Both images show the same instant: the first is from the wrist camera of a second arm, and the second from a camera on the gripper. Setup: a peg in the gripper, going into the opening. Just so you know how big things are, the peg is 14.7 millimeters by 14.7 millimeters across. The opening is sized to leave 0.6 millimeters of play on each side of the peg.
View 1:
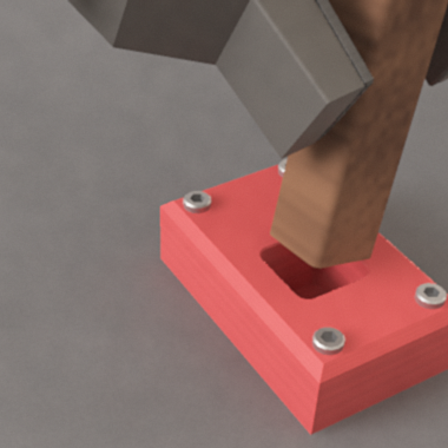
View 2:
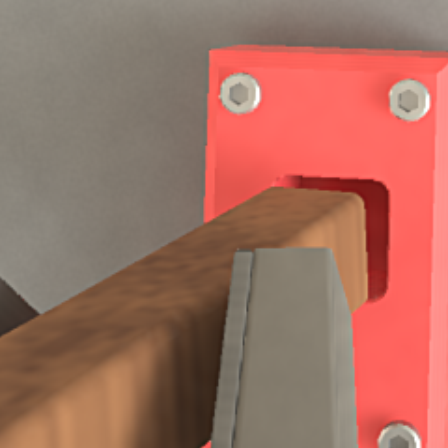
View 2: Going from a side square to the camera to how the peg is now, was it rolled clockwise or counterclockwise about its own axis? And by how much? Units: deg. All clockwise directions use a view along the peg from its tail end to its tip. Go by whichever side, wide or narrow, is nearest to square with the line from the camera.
35° clockwise

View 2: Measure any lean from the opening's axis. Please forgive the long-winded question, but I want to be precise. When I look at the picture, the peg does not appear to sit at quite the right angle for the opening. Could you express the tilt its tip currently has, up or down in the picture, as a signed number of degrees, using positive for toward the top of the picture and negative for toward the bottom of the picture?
+6°

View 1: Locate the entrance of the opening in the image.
(314, 262)

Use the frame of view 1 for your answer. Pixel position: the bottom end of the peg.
(320, 244)

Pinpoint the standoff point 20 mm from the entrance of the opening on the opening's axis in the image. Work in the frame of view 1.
(326, 175)

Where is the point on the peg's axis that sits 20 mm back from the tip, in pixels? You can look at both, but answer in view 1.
(347, 144)

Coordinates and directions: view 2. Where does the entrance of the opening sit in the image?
(328, 237)

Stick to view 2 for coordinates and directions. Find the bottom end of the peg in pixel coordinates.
(315, 245)

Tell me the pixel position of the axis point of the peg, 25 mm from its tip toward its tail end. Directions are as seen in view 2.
(204, 323)

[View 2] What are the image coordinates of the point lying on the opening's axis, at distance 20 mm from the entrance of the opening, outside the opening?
(288, 278)

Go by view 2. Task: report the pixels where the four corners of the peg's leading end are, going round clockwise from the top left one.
(263, 185), (363, 193), (368, 306), (268, 294)

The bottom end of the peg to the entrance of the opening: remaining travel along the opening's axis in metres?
0.0038 m

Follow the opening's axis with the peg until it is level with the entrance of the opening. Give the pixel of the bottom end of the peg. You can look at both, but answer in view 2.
(322, 238)

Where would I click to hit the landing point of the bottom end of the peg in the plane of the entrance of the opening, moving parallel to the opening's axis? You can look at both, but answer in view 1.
(318, 260)
